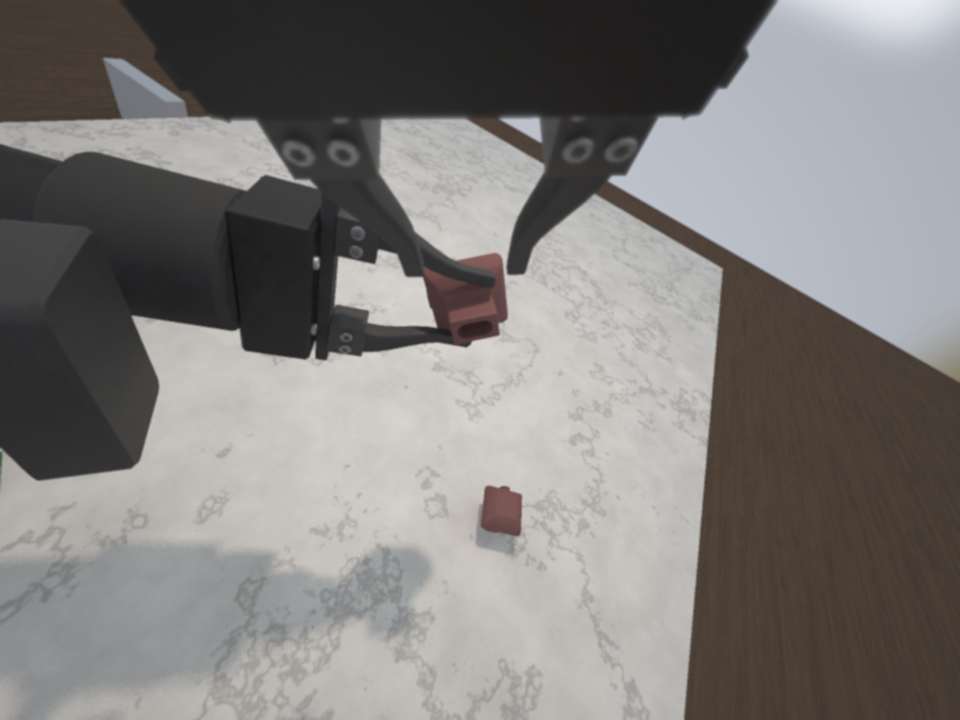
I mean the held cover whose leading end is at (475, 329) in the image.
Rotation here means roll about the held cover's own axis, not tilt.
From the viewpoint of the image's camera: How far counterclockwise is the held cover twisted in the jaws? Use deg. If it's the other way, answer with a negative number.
26

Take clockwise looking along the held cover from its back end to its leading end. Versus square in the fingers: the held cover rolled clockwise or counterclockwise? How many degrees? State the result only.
Clockwise, 26°

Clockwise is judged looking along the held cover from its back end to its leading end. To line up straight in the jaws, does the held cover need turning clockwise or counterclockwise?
Counterclockwise
